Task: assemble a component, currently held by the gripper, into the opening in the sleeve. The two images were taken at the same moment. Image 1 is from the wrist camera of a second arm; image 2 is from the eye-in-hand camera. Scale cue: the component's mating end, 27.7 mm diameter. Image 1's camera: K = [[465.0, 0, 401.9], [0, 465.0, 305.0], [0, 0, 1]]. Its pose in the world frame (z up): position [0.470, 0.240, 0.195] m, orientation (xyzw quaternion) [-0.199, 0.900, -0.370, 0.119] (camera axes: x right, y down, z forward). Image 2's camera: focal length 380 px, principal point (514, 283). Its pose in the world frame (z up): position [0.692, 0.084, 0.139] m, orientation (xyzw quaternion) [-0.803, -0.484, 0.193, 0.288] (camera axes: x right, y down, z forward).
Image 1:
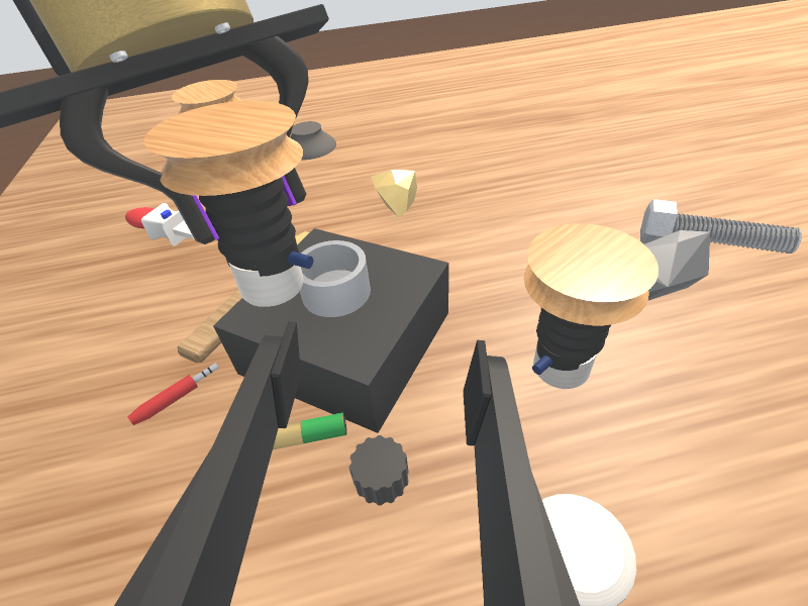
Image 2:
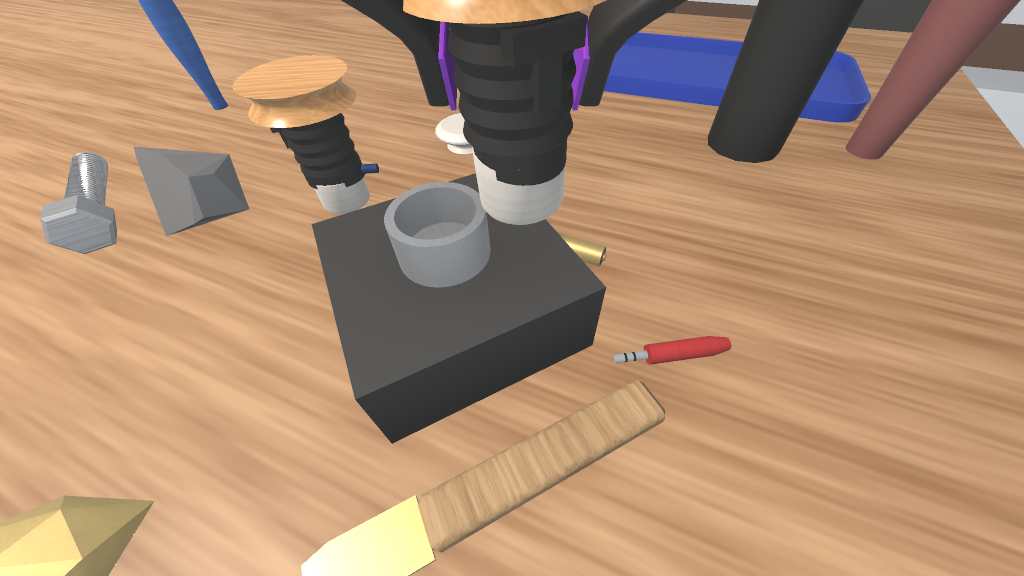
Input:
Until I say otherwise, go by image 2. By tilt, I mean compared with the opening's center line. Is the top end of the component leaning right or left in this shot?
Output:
Left.

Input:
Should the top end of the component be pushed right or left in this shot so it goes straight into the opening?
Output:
Right.

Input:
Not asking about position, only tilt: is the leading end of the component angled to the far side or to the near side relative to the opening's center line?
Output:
Far side

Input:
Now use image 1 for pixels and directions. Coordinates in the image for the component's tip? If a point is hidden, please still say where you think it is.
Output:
(272, 286)

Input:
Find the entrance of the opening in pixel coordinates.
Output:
(329, 262)

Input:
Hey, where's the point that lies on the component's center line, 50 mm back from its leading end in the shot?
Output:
(240, 183)

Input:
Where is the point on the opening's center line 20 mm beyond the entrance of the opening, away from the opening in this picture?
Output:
(321, 227)

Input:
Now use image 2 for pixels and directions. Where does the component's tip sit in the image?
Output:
(521, 198)

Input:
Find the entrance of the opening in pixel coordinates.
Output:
(435, 211)

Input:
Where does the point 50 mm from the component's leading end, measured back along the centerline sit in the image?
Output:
(511, 27)

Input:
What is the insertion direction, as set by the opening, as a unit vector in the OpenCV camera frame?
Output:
[0.03, 0.65, 0.76]

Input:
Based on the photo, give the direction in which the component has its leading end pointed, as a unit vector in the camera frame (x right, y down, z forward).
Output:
[0.06, 0.62, 0.78]

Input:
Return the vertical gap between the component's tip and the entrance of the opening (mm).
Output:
3 mm

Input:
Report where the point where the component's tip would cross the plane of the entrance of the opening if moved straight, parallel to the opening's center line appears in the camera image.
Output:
(522, 205)

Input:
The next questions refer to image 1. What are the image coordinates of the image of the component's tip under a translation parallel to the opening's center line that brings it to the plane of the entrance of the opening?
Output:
(274, 292)

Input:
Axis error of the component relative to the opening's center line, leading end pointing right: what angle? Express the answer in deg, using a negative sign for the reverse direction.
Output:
-1

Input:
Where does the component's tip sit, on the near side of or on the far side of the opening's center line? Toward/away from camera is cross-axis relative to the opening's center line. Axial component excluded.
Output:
Near side

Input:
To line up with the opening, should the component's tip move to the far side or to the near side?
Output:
Far side
